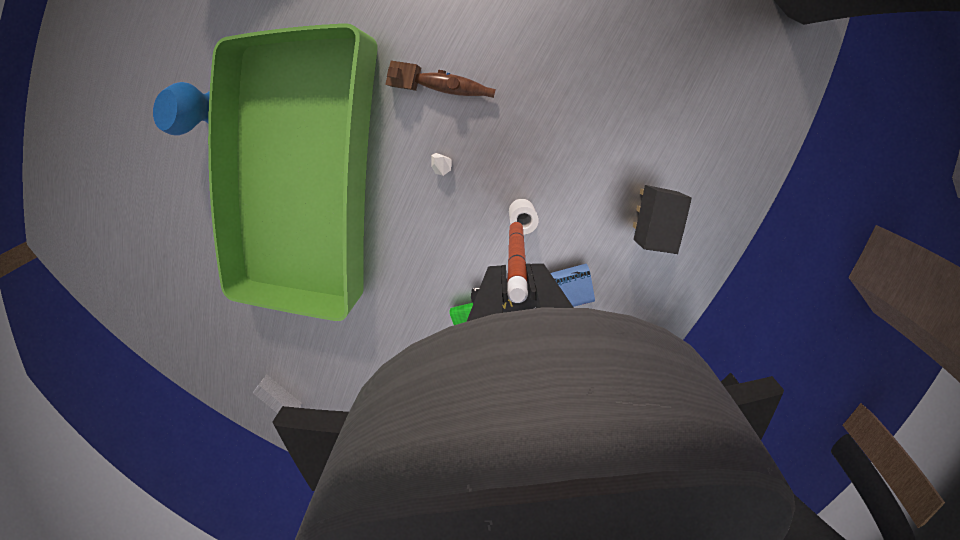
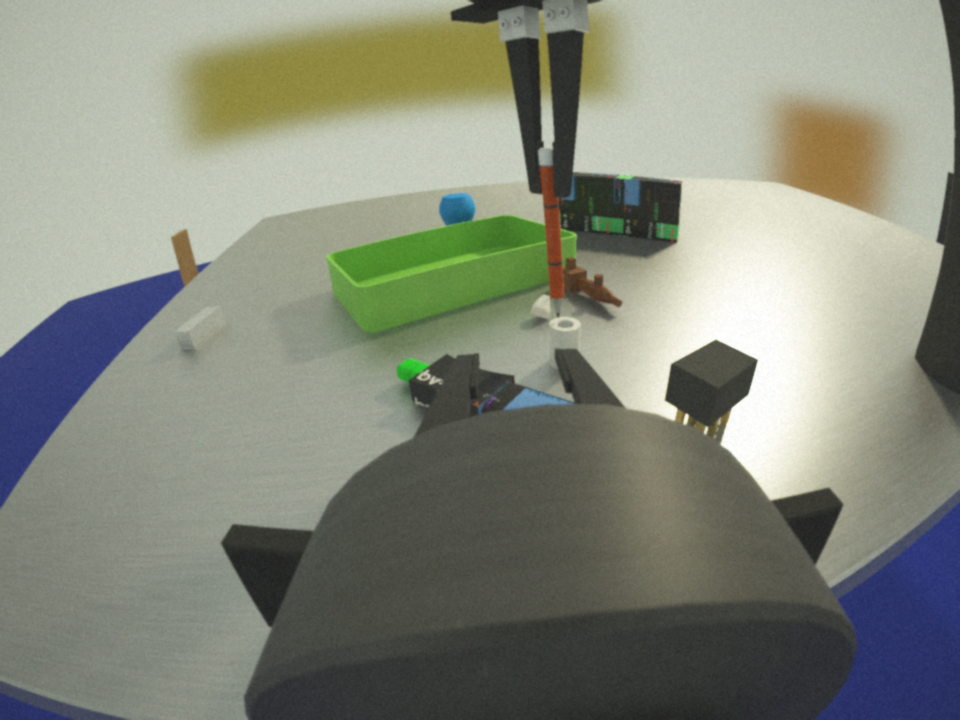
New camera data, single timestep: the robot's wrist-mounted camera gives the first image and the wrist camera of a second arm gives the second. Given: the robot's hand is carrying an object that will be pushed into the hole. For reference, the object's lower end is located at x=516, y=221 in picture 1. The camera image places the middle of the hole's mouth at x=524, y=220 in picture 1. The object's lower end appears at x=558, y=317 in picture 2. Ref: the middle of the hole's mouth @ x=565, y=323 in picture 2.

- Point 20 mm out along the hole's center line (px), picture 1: x=526, y=229
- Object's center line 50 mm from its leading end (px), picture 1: x=516, y=253
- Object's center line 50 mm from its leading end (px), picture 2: x=552, y=229
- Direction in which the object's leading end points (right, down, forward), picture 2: [0.12, 0.86, 0.49]
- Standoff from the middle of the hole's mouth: 2 mm
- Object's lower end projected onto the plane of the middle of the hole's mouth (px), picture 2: x=558, y=321
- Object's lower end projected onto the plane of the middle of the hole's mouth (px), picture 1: x=515, y=220
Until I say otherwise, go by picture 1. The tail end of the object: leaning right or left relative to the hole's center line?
Left
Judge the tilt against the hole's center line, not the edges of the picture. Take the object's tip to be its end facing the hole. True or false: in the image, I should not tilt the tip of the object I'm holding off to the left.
False
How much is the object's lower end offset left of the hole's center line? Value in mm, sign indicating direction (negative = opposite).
5
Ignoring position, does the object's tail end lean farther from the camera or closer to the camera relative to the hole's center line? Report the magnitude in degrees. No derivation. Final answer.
Farther, 1°
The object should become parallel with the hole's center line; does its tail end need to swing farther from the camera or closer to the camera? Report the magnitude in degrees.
Closer, 1°
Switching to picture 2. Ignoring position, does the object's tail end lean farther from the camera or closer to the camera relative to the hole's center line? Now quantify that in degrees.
0°
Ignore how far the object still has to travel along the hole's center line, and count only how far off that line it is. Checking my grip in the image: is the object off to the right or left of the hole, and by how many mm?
Left, 4 mm
